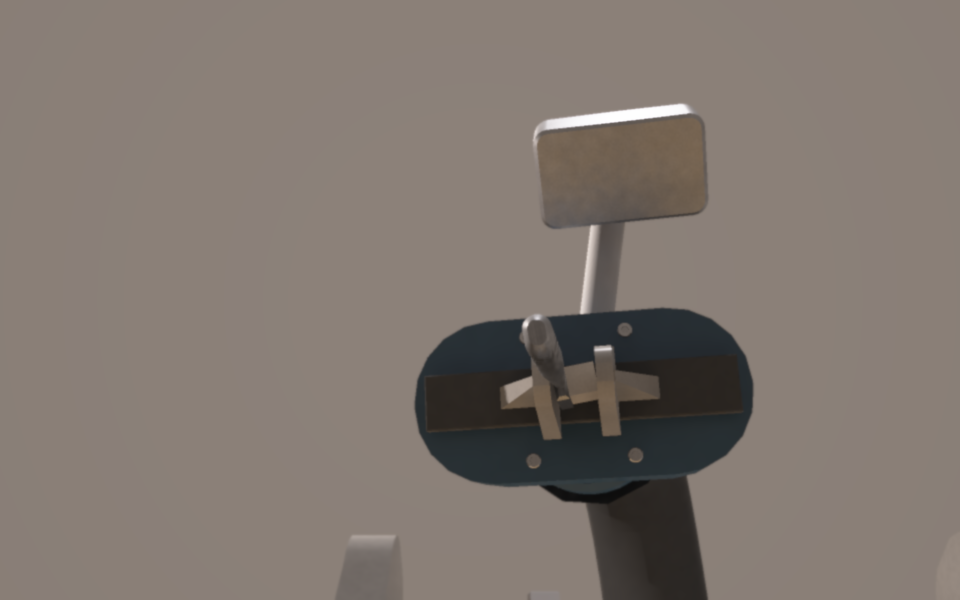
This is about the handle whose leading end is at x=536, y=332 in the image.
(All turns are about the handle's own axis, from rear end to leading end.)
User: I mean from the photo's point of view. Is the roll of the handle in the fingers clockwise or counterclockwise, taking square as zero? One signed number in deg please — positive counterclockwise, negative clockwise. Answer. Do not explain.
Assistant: 7

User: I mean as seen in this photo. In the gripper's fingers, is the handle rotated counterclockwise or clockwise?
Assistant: Counterclockwise

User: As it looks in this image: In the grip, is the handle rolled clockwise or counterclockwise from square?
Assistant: Counterclockwise

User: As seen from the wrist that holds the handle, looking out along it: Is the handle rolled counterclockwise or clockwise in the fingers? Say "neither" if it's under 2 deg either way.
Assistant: Clockwise
